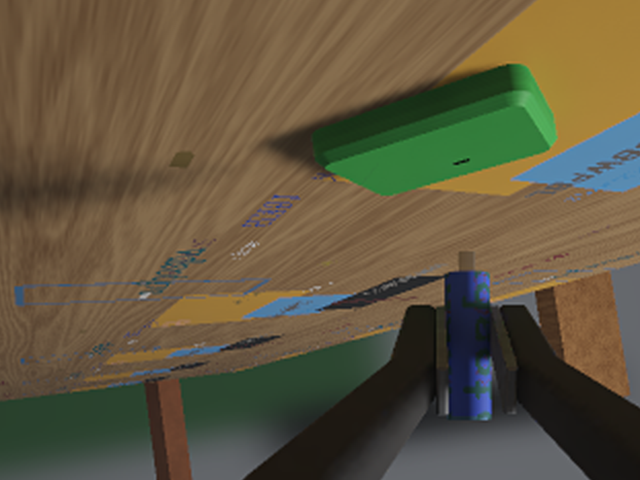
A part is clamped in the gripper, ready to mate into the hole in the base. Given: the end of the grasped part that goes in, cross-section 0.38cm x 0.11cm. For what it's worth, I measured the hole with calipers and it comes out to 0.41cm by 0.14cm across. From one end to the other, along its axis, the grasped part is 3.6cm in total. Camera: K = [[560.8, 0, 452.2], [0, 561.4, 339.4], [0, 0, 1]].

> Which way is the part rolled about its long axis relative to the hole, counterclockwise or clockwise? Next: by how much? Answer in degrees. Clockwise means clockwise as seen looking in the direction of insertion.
Hard to tell from this view: probably between 47° clockwise and 8° counterclockwise. I'd look again from closer, or from another side.
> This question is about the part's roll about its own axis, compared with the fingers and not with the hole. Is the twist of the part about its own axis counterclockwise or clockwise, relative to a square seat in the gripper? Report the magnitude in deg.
Unclear from this view: somewhere between 33° clockwise and 22° counterclockwise. A closer look or another angle would help.
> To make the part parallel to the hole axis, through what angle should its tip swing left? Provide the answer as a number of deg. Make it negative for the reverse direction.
8
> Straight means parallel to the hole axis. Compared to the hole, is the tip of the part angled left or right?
Right.
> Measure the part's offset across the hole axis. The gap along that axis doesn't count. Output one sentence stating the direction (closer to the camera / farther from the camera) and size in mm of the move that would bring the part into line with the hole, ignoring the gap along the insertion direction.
Move it 3.2 mm farther from the camera.
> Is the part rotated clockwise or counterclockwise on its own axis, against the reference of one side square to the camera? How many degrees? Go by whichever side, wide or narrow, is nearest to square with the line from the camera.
Hard to tell from this view: probably between 48° clockwise and 8° counterclockwise. A closer look or another angle would help.
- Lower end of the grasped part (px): [466, 251]
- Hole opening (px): [461, 162]
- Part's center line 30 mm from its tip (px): [468, 390]
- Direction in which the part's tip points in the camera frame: [-0.01, -1.00, 0.08]
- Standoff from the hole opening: 20.7 mm
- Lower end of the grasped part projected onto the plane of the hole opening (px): [452, 158]
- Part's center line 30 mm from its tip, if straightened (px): [488, 388]
